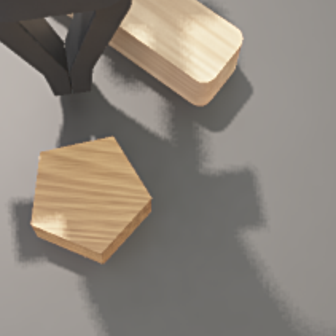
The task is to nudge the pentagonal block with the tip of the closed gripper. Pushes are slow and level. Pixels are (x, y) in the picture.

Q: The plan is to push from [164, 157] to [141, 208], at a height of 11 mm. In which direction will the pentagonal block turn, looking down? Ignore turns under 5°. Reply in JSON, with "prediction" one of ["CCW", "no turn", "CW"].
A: {"prediction": "CW"}
